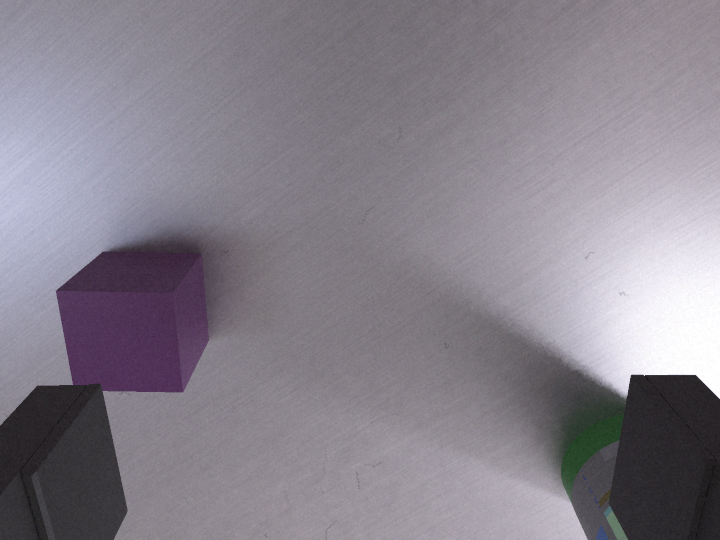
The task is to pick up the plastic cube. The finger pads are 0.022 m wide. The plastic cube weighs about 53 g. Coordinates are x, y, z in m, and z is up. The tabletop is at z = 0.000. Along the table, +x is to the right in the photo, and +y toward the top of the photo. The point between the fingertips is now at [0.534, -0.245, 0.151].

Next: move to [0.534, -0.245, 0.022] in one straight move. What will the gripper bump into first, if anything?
Nothing

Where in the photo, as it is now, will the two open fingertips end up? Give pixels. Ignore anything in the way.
[259, 207] and [464, 203]

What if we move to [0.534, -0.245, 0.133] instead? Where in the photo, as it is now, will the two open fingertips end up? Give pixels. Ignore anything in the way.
[155, 382] and [575, 375]

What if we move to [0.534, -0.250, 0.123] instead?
[177, 379] and [552, 372]
